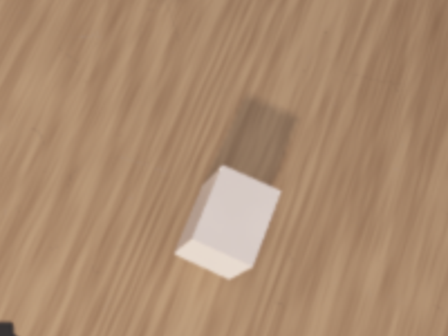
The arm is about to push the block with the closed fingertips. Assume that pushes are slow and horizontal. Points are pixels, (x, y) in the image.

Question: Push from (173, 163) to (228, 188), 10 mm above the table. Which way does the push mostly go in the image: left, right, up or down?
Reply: right

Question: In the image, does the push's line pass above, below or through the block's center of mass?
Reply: Above it

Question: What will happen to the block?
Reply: It slides, and turns clockwise by about 50° (seen from above).
